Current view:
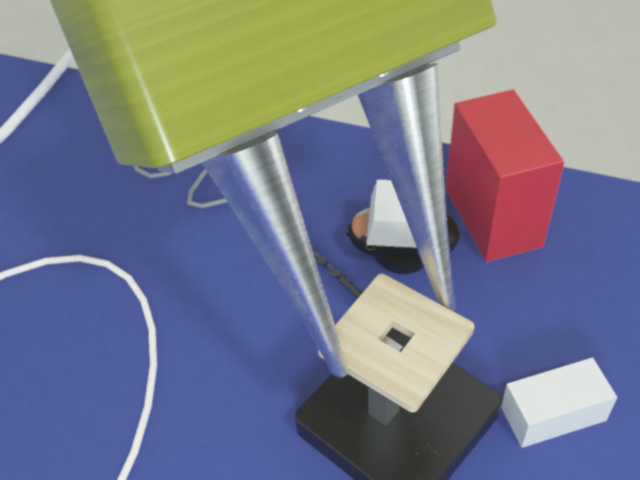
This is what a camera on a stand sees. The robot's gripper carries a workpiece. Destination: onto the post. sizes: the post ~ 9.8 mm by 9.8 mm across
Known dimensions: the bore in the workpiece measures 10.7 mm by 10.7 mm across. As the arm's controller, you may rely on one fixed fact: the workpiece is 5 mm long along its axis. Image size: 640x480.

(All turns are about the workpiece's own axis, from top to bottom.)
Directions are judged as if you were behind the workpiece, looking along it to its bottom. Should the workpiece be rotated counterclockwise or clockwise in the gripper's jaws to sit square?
clockwise
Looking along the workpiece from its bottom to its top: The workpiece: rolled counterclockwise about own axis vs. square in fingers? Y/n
no
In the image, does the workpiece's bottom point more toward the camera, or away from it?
away
